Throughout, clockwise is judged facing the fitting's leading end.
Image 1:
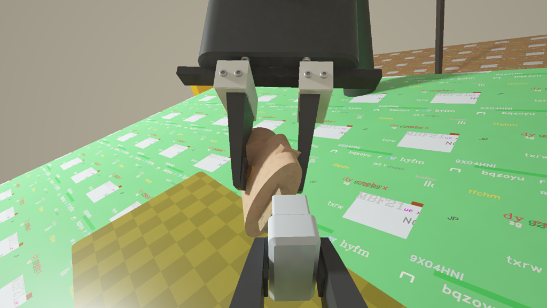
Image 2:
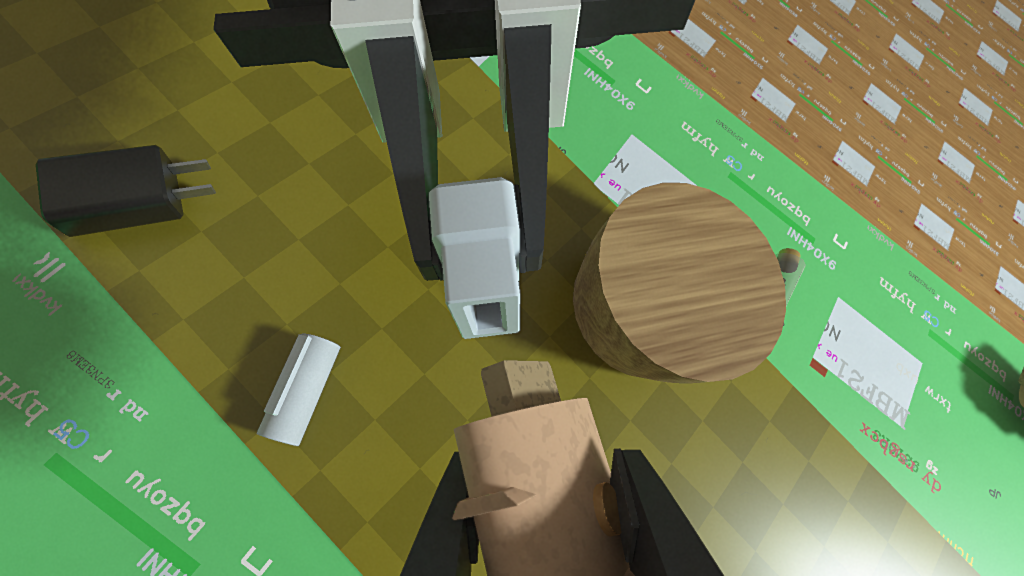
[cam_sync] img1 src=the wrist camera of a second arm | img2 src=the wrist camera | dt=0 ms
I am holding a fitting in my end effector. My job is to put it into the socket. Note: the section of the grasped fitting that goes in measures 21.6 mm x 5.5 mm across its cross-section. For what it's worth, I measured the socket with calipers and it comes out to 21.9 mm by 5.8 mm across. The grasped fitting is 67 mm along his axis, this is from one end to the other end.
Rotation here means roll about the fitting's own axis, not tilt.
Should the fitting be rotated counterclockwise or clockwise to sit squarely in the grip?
Counterclockwise
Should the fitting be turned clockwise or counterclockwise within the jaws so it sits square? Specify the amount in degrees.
Counterclockwise, 28 degrees
